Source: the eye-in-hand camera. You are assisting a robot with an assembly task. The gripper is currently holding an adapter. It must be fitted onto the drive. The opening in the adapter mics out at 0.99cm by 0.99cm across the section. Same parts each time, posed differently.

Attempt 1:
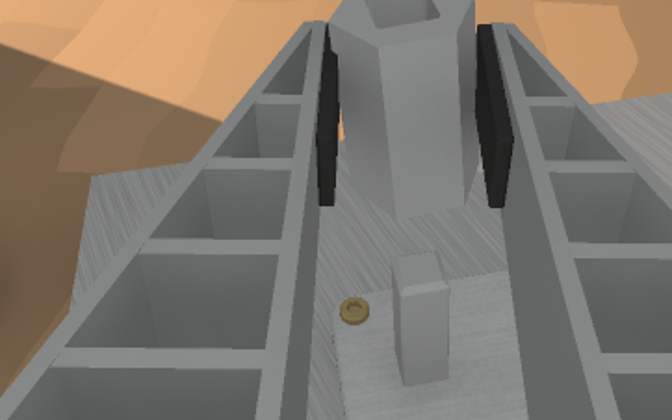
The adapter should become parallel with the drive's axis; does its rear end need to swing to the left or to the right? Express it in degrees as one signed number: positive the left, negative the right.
-3
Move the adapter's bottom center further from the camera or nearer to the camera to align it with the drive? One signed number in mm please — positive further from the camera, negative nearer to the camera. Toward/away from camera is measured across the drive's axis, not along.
-2
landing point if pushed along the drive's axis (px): [417, 261]
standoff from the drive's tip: 22 mm

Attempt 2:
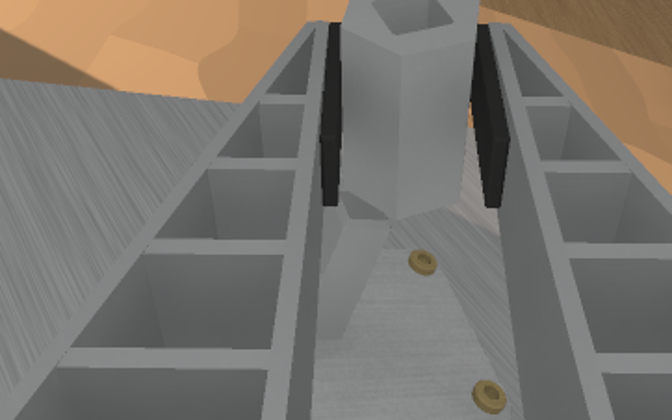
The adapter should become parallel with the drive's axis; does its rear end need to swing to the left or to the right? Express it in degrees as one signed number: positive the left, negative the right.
-16
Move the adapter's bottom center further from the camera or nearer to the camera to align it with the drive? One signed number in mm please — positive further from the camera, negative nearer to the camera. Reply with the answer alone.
-3
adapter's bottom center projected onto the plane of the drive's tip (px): [389, 208]
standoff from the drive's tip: 8 mm

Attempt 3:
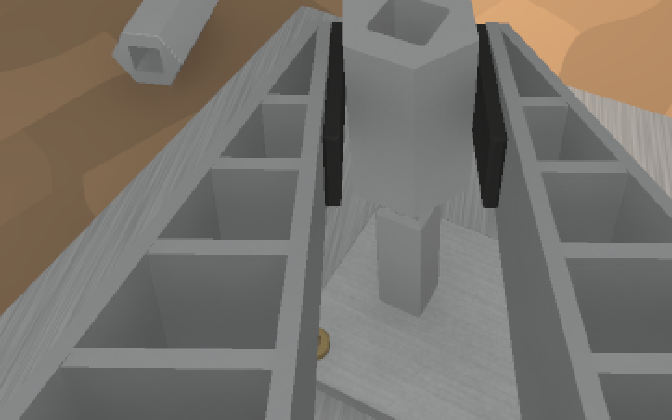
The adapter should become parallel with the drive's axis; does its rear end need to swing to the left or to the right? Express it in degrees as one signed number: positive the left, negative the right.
0
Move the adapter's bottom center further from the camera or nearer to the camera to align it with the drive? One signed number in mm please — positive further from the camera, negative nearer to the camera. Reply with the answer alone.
0
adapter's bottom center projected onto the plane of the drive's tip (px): [408, 199]
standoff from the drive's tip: 8 mm

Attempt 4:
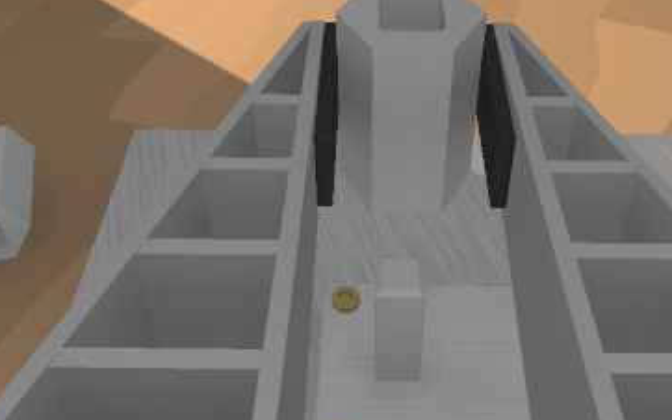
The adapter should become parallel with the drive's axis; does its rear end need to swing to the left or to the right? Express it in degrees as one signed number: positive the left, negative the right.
0
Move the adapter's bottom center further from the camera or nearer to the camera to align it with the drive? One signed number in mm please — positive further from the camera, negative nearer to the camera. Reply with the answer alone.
0
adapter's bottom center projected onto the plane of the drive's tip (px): [400, 273]
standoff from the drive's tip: 27 mm
